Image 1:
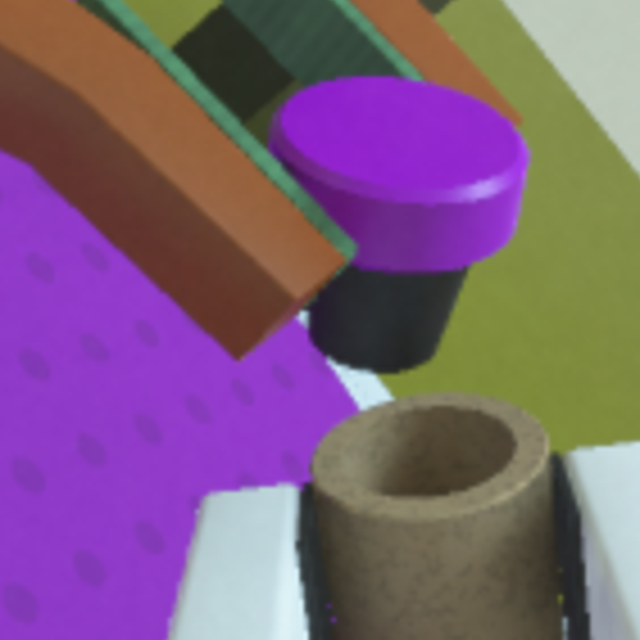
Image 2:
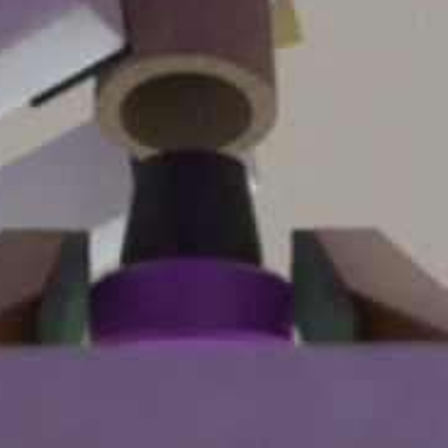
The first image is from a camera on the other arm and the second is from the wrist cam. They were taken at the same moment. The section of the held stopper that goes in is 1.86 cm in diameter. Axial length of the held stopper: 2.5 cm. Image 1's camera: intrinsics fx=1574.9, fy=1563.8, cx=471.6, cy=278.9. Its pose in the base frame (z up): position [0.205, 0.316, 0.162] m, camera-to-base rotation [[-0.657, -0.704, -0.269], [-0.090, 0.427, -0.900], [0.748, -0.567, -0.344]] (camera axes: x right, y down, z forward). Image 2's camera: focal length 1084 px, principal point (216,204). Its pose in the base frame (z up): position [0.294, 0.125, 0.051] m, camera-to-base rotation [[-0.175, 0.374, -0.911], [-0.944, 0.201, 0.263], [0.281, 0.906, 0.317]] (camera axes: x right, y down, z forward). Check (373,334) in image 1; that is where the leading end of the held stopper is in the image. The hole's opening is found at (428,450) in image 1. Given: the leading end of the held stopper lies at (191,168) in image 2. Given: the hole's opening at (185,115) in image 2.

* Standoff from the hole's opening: 13.3 mm
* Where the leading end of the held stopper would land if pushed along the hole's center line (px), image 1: (387,439)
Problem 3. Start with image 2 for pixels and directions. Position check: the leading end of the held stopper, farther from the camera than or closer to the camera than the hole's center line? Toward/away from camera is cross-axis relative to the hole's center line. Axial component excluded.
Closer
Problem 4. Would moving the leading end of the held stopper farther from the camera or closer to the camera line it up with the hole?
Farther
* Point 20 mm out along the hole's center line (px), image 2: (187,233)
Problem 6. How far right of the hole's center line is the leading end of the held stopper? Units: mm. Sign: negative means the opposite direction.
0.7
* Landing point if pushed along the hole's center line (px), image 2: (190,90)
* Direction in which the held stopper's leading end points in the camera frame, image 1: [-0.15, 0.84, 0.53]
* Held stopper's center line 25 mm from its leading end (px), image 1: (401,131)
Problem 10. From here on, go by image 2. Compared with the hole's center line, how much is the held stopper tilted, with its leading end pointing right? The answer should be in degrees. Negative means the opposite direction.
1
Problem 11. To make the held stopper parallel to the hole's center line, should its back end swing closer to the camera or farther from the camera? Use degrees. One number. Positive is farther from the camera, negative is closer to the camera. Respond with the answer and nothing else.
-15
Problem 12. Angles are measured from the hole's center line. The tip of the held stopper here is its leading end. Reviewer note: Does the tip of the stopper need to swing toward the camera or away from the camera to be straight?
The tip needs to swing 15° away from the camera.
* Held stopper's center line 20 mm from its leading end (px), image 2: (191,316)
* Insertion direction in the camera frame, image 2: [-0.02, -0.84, 0.55]
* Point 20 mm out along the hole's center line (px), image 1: (409,287)
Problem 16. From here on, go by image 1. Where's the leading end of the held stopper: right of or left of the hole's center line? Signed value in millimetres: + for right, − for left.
-4.4
